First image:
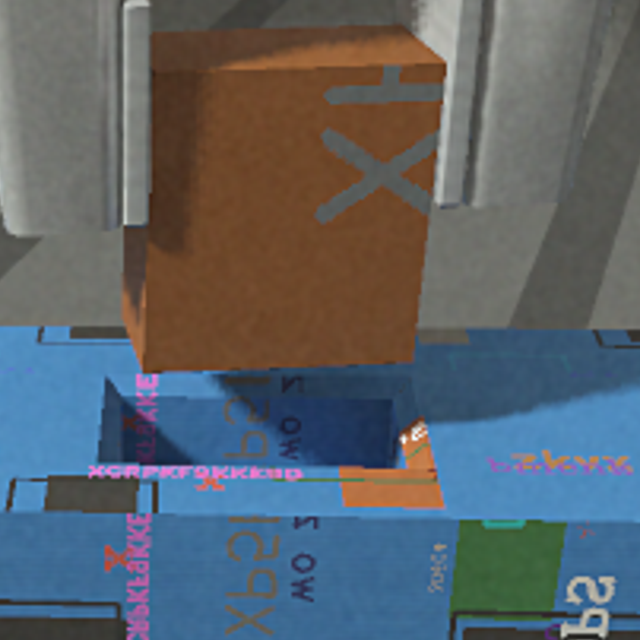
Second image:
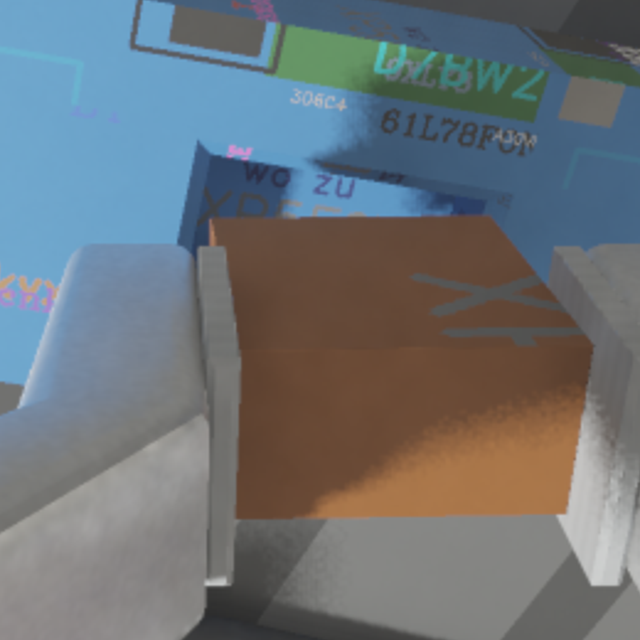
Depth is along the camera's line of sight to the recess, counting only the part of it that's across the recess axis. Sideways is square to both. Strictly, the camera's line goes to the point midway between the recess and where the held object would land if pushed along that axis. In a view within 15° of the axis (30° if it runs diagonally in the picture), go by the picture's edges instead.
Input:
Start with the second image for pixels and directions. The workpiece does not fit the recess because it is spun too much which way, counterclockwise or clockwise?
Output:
counterclockwise
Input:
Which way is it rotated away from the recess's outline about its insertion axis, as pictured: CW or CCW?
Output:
CCW
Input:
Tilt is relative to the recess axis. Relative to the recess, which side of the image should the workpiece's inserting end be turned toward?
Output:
Right
